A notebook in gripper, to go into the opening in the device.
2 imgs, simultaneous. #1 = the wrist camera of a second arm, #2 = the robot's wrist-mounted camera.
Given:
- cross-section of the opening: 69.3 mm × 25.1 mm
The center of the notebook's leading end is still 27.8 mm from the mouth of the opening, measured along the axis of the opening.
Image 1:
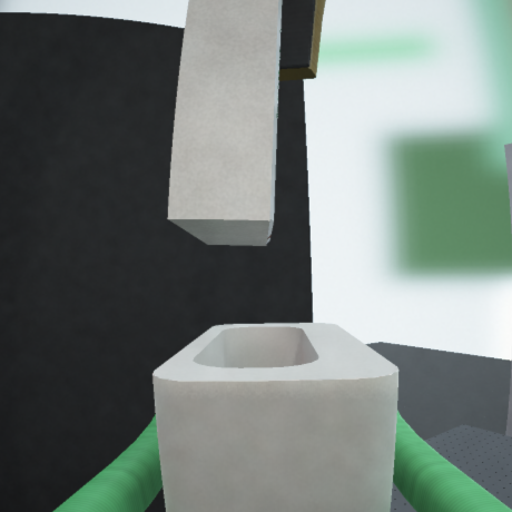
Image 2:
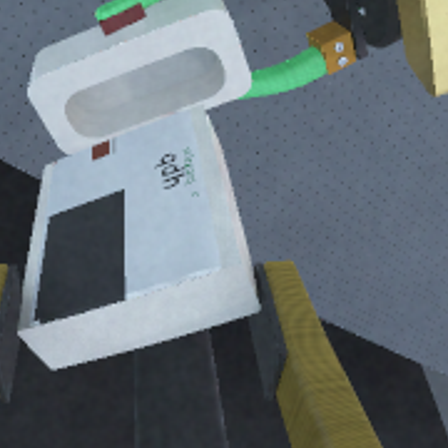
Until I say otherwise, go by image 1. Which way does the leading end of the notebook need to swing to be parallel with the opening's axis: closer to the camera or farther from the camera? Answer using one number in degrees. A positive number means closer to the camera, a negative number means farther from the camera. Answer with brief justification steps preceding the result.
Leading end at (230, 236)
50 mm back along its center line: (238, 72)
If it were straight, that would be at (231, 72)
The difference has a component of 0.4 px closer to the camera
At about 1.49 px/mm, that's 0.4 / 1.49 = 0.3 mm
Its rear end leans asin(0.3 / 50) = 0° that way
So: 0

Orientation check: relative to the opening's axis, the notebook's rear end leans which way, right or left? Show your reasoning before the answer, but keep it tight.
Leading end at (230, 236)
50 mm back along its center line: (238, 72)
If it were straight, that would be at (231, 72)
The difference has a component of 7.8 px right
At about 3.38 px/mm, that's 7.8 / 3.38 = 2.3 mm
Its rear end leans asin(2.3 / 50) = 3° that way, so its leading end points left
So: Right

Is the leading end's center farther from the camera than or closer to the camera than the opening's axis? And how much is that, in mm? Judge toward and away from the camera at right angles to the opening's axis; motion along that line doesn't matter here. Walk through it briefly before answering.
Image 1: leading end at (230, 236), opening at (259, 340)
Image 2: leading end at (131, 157), opening at (144, 94)
Let g be the gap along the axis, d the offset away from image 1's camera, and s the offset to the right in image 1
s ≈ -7.4 mm
In image 1 it looks 29.0 mm out along the axis: 0.99 g + 0.14 d = 29.0
In image 2 it looks -7.5 mm across the axis (right is positive): -0.94 d - 0.35 s = -7.5
Solving: g = 27.8 mm, d = 10.7 mm
So: 10.7 mm farther

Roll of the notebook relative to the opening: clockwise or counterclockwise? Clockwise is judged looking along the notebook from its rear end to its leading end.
Counterclockwise

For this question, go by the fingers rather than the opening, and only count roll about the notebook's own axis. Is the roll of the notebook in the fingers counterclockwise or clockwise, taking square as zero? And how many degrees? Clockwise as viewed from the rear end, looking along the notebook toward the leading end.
24 degrees counterclockwise
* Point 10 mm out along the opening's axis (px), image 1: (259, 301)
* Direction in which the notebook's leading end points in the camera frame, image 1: [-0.03, 1.00, 0.09]
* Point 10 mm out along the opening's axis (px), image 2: (145, 107)
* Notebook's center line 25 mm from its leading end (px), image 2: (132, 197)
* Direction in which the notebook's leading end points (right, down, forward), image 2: [0.00, -0.55, 0.84]
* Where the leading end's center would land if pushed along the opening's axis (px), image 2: (129, 117)
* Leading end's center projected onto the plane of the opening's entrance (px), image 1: (232, 336)

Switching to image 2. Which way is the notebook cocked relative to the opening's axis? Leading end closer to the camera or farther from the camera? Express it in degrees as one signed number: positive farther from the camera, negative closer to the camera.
3
